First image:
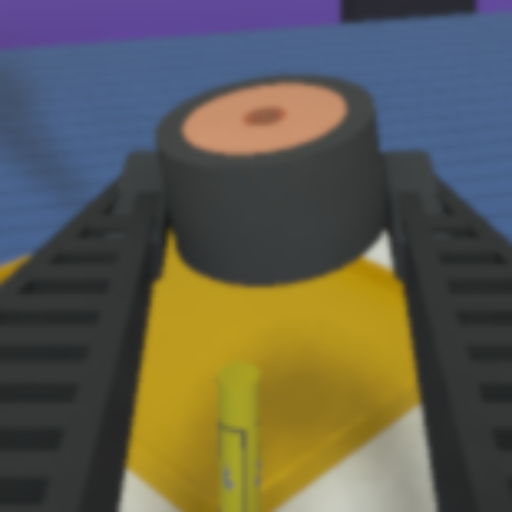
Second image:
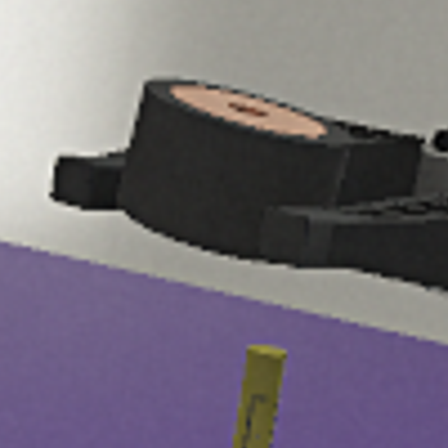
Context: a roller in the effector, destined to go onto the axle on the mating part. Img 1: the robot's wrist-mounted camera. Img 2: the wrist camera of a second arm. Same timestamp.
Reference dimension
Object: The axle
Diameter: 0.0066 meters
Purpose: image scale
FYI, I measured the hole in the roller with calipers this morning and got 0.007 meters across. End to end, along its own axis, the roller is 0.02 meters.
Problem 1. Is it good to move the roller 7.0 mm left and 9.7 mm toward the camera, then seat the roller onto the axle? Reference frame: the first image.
Not yet. Tilt the roller's back end 7.8° right, pivoting on its lower end. Then make that move, and slide it straight on.

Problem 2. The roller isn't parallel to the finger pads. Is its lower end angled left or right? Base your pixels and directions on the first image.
right

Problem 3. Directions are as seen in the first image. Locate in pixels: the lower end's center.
[282, 229]

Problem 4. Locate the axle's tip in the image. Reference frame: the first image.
[238, 374]

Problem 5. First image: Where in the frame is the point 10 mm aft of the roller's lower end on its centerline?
[273, 172]

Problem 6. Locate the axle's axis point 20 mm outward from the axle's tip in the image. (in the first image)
[236, 258]

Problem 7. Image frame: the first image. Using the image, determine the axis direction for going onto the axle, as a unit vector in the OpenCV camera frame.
[0.00, 0.96, 0.27]

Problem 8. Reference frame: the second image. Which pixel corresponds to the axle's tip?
[267, 350]

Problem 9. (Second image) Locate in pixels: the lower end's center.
[216, 228]

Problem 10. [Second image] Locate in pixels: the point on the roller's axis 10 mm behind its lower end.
[233, 169]

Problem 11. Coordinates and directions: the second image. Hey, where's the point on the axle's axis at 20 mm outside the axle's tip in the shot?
[286, 231]

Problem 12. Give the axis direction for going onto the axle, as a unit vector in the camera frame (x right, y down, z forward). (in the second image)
[-0.13, 0.94, 0.31]

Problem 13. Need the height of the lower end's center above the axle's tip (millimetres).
19.5

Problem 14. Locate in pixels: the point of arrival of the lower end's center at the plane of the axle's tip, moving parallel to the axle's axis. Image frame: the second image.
[199, 345]

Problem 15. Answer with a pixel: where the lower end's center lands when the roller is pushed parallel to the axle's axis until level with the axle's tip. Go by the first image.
[282, 337]

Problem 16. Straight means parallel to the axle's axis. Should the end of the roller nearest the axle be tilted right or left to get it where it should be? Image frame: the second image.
right

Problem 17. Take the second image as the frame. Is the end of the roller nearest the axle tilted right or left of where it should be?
left
